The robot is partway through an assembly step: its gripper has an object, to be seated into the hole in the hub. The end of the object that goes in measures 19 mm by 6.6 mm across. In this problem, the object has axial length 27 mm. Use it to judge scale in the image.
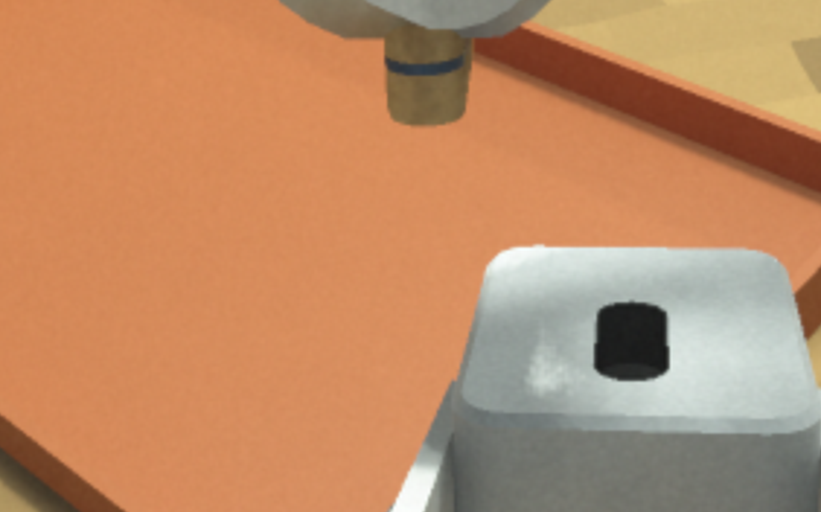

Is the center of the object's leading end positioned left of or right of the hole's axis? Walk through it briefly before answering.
Leading end at x=432, y=90, hole at x=631, y=339
Gap along the axis ≈ 27.2 mm
Pushed straight in, it lands at x=441, y=374
Its miss has a component of 190.0 px left
Scale that way ≈ 10.53 px/mm
Offset = 190.0 / 10.53 = 18.0 mm
So: left
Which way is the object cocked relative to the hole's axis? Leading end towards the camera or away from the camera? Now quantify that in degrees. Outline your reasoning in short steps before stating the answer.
If it were straight, the object would be seen about 76° from end-on
It's seen about 71° from end-on
Its tail end leans 76 - 71 = 5° towards the camera, so its leading end points away from the camera
So: away, 5 degrees
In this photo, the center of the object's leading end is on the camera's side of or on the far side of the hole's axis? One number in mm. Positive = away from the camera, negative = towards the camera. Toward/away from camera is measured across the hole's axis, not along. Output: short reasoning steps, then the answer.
Leading end at x=432, y=90, hole at x=631, y=339
Gap along the axis ≈ 27.2 mm
Pushed straight in, it lands at x=441, y=374
Its miss has a component of 34.0 px towards the camera
Scale that way ≈ 4.31 px/mm
Offset = 34.0 / 4.31 = 7.9 mm
So: -7.9
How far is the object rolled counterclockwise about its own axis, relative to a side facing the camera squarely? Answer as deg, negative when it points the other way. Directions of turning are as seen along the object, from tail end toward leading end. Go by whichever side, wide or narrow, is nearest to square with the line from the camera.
-5
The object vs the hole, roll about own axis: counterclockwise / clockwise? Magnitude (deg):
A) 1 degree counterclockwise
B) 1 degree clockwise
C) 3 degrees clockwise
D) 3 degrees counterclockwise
D
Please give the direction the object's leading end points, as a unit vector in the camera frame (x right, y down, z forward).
[0.03, 0.92, 0.39]
